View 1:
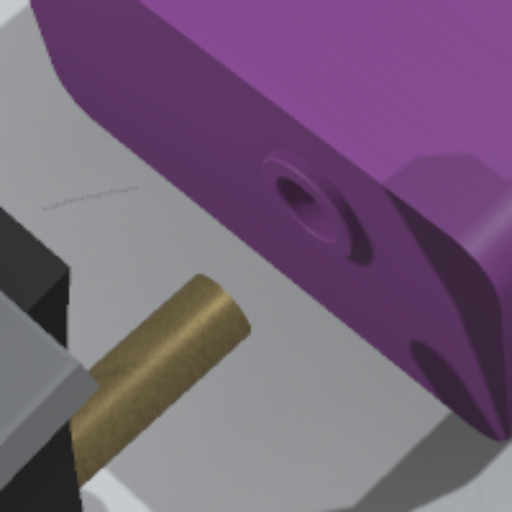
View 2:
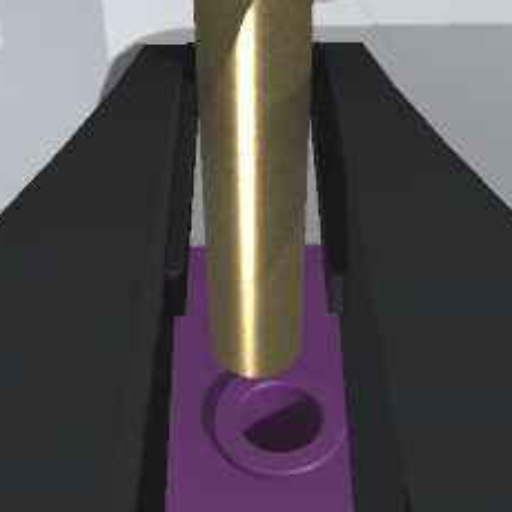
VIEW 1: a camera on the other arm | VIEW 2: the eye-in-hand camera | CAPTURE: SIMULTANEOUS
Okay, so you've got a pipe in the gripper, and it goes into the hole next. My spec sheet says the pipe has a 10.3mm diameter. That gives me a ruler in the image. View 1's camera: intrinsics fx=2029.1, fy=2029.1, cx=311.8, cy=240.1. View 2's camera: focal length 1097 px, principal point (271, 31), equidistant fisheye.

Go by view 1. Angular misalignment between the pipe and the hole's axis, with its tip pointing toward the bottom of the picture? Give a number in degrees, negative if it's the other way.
0.0
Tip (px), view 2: (256, 341)
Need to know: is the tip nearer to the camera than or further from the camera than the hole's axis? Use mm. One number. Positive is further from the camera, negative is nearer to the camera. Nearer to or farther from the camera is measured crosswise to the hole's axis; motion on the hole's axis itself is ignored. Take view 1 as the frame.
-3
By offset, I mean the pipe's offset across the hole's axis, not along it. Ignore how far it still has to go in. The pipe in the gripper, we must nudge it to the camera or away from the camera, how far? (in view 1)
Away from the camera, 3 mm.
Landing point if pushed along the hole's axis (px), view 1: (320, 217)
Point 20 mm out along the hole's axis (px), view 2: (281, 318)
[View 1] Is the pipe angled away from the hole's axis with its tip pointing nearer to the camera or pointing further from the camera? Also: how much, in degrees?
0.0°
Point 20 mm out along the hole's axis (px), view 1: (195, 308)
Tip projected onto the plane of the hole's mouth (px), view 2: (257, 424)
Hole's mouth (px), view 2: (279, 415)
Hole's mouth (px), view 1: (305, 210)
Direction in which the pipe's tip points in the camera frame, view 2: [0.00, 0.81, 0.59]
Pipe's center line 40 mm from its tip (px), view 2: (253, 65)
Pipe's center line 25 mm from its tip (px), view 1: (77, 434)
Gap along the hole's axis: 18 mm
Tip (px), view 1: (223, 304)
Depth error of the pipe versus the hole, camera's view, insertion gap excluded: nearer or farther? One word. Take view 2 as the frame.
nearer
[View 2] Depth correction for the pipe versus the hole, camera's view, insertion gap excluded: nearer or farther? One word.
farther
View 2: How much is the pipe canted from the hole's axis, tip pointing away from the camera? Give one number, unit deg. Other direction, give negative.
0.0
